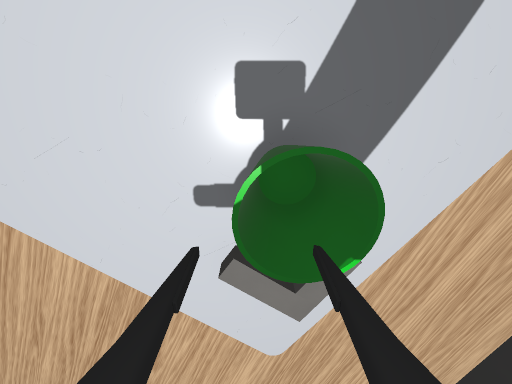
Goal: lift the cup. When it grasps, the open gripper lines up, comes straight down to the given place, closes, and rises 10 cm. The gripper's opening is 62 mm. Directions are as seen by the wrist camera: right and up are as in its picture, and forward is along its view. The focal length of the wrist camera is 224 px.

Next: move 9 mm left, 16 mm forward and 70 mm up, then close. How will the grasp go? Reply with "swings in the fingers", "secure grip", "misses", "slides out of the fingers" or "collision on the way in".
misses

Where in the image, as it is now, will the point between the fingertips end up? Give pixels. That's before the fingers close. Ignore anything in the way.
(241, 130)

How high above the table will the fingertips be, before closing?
61 mm
